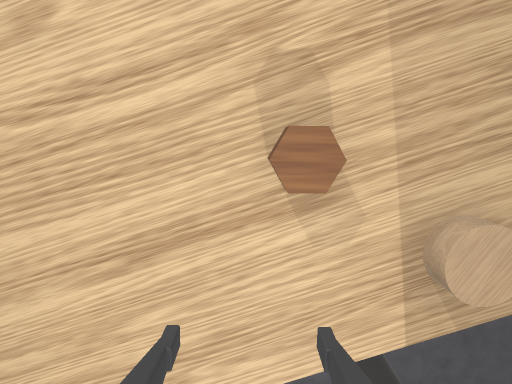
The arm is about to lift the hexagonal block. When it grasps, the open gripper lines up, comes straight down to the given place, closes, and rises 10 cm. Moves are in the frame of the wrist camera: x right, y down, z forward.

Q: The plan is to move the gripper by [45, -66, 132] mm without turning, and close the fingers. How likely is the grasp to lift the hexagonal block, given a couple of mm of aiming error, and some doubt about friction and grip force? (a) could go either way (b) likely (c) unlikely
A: a
